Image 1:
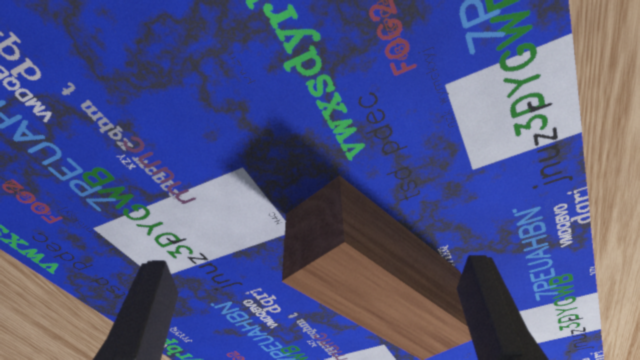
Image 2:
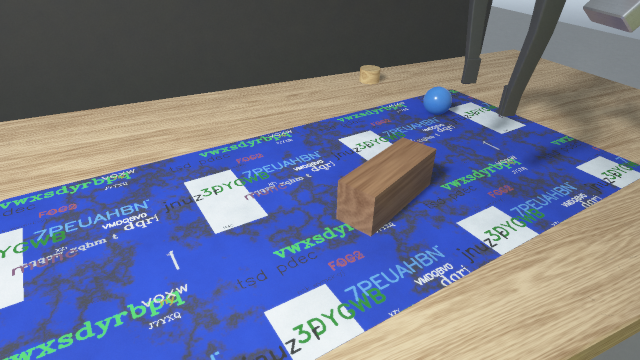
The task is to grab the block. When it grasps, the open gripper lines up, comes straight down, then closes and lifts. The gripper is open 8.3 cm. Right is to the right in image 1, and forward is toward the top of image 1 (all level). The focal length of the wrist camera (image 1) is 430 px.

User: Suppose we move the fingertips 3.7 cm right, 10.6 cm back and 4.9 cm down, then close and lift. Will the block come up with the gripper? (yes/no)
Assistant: no
